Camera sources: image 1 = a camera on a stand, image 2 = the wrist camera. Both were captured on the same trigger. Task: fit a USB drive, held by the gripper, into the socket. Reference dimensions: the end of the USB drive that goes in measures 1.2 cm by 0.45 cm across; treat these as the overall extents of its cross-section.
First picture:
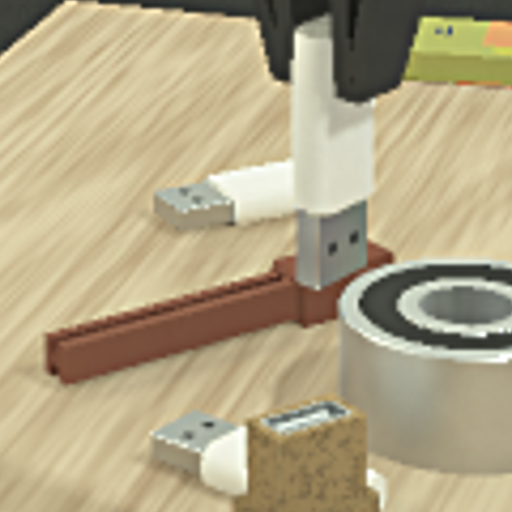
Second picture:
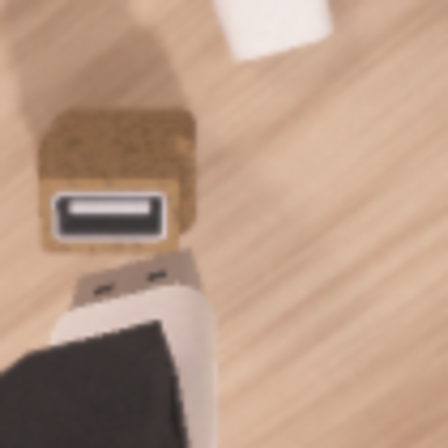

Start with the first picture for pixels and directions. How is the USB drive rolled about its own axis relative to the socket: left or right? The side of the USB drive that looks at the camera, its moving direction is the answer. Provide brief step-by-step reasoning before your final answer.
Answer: Across its tip, its midline runs from (319, 270) to (343, 278)
Matched to the socket, that would run from (322, 269) to (340, 279)
So it's rolled about 16° right
Final answer: right
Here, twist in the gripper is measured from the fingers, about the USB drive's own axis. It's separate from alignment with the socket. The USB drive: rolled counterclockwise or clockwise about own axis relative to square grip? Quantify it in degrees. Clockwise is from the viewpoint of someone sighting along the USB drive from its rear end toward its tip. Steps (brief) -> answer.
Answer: Across its tip, its midline runs from (319, 270) to (343, 278)
Square in the fingers, that would run from (319, 270) to (343, 278)
So it's rolled about 0°
Final answer: 0°
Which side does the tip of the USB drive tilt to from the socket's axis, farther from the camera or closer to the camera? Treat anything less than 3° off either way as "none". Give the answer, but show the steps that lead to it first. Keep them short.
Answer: Tip at (331, 274)
20 mm back along its center line: (332, 149)
If it were straight, that would be at (330, 148)
The difference has a component of 1.0 px closer to the camera
At about 2.34 px/mm, that's 1.0 / 2.34 = 0.4 mm
Its rear end leans asin(0.4 / 20) = 1° that way, so its tip points farther from the camera
Final answer: none
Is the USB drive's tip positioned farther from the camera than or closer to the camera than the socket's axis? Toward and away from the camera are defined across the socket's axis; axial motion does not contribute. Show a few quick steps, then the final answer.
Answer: The first picture: tip at (331, 274), socket at (306, 417)
The second picture: tip at (140, 281), socket at (109, 216)
Let g be the gap along the axis, d the offset away from the first picture's camera, and s the offset to the right in the first picture
s ≈ 3.9 mm
In the first picture it looks 20.8 mm out along the axis: 0.91 g + 0.42 d = 20.8
In the second picture it looks 5.6 mm out along the axis: 0.31 g - 0.88 d + 0.35 s = 5.6
Solving: g = 21.6 mm, d = 2.8 mm
Final answer: farther
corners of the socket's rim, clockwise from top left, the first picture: (263, 421), (329, 401), (349, 413), (282, 433)
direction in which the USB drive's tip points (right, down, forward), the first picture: [0.00, 0.99, 0.16]
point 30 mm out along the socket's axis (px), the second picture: (84, 311)
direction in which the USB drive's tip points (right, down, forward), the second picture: [0.11, -0.23, 0.97]
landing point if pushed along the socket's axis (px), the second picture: (149, 216)
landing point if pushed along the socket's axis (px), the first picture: (331, 409)
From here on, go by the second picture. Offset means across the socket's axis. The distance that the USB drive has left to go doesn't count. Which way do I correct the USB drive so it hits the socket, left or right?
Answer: left
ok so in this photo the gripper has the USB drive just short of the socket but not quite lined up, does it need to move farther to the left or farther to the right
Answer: farther to the left
